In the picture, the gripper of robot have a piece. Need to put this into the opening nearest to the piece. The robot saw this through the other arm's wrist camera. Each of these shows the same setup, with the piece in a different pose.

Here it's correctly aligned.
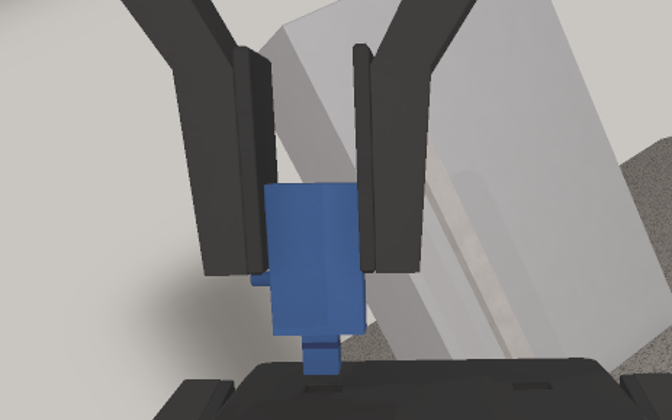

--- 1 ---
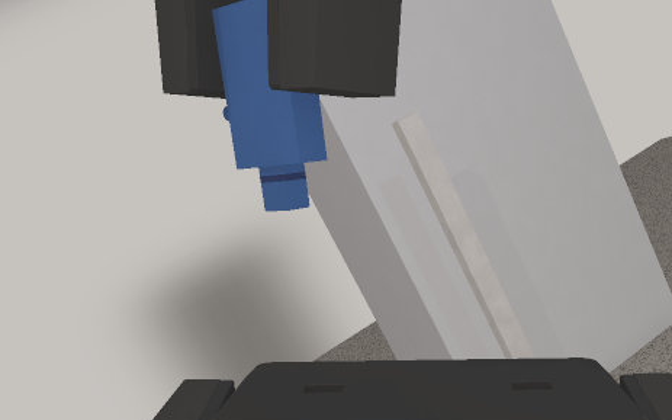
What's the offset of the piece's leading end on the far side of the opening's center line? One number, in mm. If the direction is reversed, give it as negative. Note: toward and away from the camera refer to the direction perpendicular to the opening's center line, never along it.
1

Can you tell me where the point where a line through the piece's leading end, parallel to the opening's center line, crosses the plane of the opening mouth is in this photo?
(297, 387)

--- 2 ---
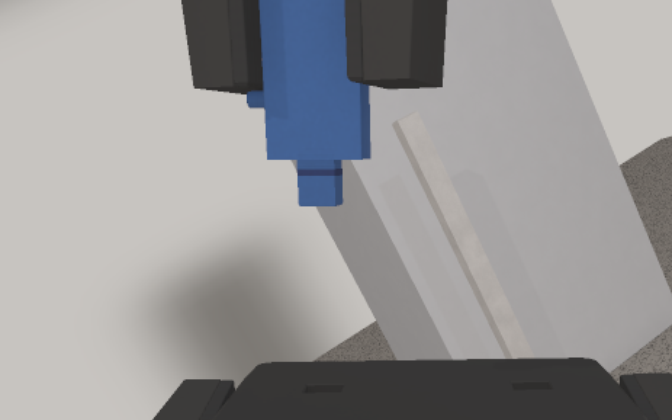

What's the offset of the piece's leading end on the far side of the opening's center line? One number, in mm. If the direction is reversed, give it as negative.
-2

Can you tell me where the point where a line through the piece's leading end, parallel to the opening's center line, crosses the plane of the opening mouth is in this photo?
(329, 392)

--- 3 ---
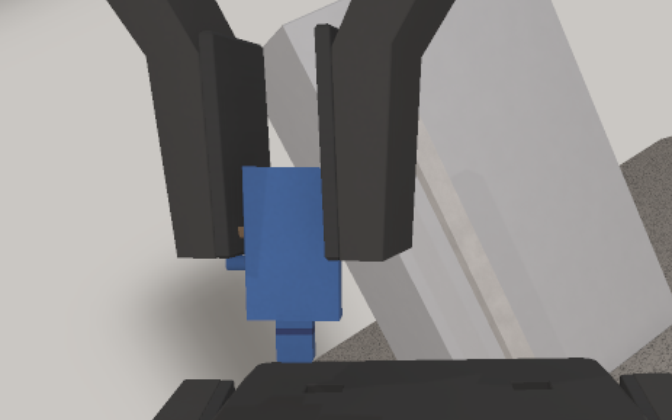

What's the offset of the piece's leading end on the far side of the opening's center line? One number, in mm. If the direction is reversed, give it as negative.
-1

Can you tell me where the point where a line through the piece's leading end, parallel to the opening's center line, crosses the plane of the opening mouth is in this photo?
(298, 390)

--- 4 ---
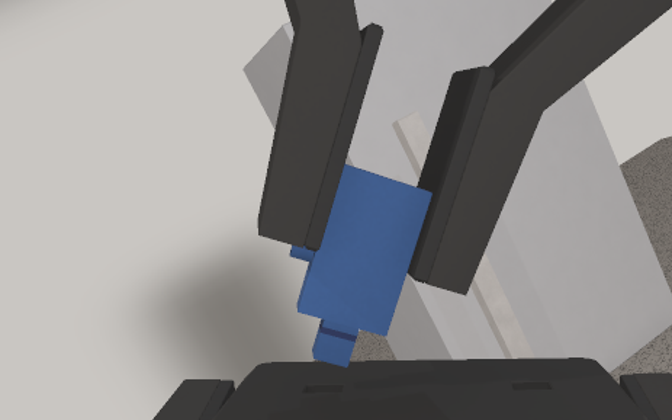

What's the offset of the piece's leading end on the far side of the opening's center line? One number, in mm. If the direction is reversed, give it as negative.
-1

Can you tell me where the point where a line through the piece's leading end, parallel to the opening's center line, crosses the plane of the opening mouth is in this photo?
(330, 390)

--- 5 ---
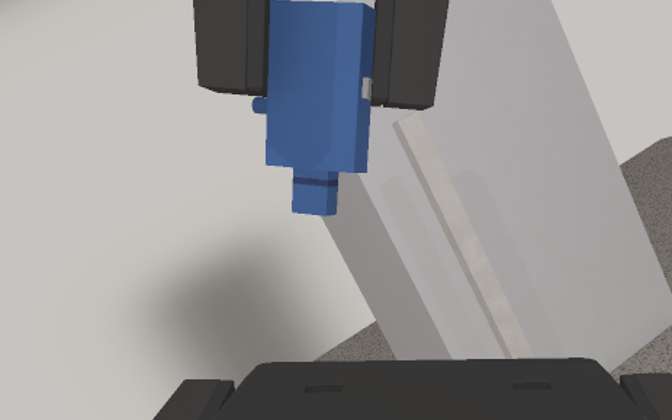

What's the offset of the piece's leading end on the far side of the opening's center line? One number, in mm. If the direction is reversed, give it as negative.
0

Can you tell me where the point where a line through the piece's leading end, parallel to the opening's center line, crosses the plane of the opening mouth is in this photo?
(322, 388)

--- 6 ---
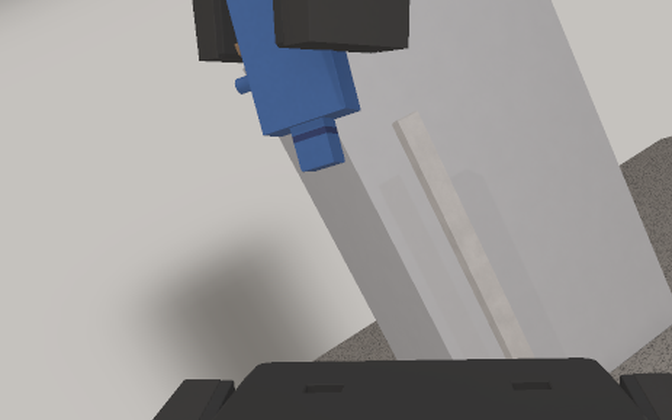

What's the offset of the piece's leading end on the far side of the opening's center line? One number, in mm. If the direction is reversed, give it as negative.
1

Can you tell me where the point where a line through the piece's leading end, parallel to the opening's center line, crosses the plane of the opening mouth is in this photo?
(333, 386)
